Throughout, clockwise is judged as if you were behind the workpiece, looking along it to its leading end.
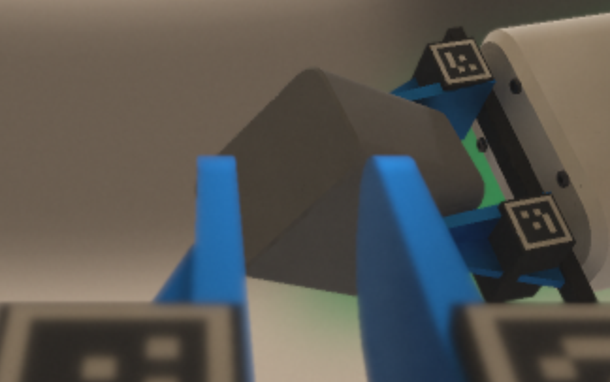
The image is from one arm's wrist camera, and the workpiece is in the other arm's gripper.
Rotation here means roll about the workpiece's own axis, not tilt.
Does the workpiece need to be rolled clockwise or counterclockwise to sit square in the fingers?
counterclockwise
